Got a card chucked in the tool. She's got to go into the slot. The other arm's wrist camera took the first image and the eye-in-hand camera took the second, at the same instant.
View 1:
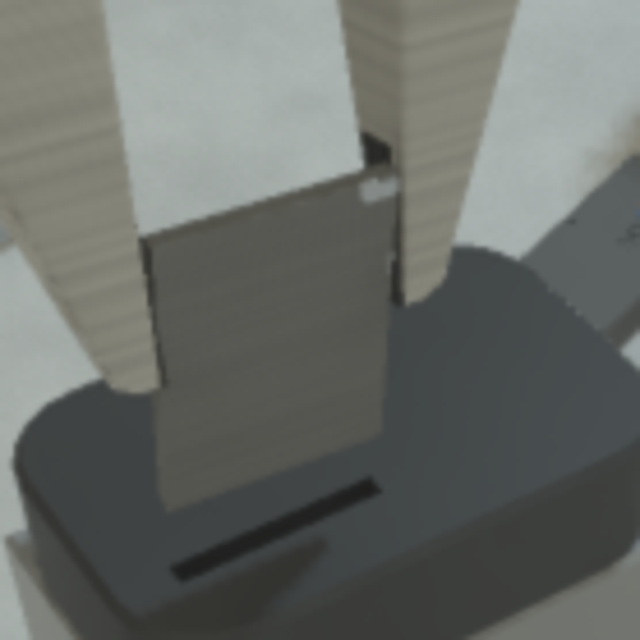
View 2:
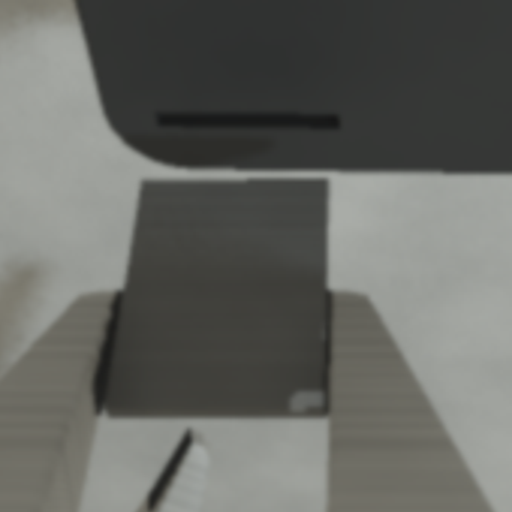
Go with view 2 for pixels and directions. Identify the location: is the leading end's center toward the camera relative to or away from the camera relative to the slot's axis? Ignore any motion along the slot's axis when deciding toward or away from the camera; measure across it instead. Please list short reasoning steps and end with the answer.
View 2: leading end at [235, 182], slot at [247, 120]
View 1: leading end at [272, 467], slot at [277, 528]
Let g be the gap along the axis, d the offset away from view 2's camera, and s the offset to the right in view 2
s ≈ -0.2 mm
In view 2 it looks 8.0 mm out along the axis: 0.73 g + 0.68 d = 8.0
In view 1 it looks 6.2 mm out along the axis: 0.7 g - 0.7 d + 0.17 s = 6.2
Solving: g = 10.0 mm, d = 1.1 mm
=> Away
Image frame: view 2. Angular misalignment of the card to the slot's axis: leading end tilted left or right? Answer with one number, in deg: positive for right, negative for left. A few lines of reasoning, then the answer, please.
Leading end at [235, 182]
30 mm back along its center line: [216, 397]
If it were straight, that would be at [201, 390]
The difference has a component of 16.3 px right
At about 9.12 px/mm, that's 16.3 / 9.12 = 1.8 mm
Its tail end leans asin(1.8 / 30) = 3° that way, so its leading end points left
=> -3
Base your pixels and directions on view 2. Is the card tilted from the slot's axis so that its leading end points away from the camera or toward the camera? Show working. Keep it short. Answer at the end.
If it were straight, the card would be seen about 50° from end-on
It's seen about 52° from end-on
Its tail end leans 52 - 50 = 2° away from the camera, so its leading end points toward the camera
=> Toward
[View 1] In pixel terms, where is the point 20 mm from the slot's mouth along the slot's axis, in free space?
[263, 385]
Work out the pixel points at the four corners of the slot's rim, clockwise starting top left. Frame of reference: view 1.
[167, 567], [369, 476], [383, 491], [180, 584]
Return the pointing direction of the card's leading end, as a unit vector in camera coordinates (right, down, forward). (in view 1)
[-0.07, 0.58, 0.81]
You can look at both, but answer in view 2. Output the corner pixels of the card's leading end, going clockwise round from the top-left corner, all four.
[141, 177], [329, 177], [329, 187], [143, 187]
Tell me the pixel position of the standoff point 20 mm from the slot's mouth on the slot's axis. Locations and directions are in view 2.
[227, 239]
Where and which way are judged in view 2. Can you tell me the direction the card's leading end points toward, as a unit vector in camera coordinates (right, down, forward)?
[0.01, -0.70, 0.71]
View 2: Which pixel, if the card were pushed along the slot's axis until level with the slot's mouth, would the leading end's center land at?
[245, 125]
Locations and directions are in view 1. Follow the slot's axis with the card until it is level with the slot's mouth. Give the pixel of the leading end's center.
[279, 536]
